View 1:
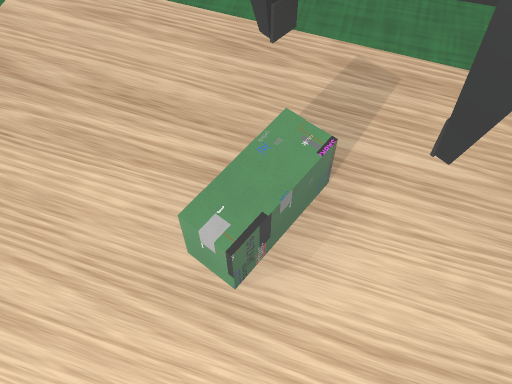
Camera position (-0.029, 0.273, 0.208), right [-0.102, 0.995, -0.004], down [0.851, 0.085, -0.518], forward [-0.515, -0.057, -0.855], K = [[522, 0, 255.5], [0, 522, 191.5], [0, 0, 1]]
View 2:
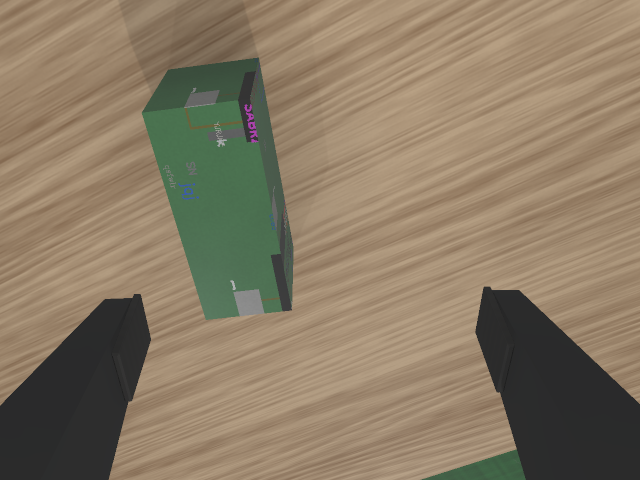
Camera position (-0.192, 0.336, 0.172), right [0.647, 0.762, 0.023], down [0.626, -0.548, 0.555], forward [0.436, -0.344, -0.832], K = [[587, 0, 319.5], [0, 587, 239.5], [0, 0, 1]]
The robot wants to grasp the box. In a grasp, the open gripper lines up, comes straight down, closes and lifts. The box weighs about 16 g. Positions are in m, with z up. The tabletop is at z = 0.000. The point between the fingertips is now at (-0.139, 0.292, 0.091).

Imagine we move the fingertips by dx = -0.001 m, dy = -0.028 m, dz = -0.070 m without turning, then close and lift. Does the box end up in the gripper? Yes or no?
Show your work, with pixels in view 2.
Open fingertips: (133, 204) and (336, 200)
Their height above the table: 0.021 m
Way in: clear.
The fingers overlap it by 0.013 m from their tips.
Width at the pads: 0.027 m
Once gripped, the pads press on it about 5° from head-on.
Weight: about 16 g
Center of mass: (231, 192), 0.001 m horizontally from the middle of where it's gripped
The pads can hold that.
Answer: Yes
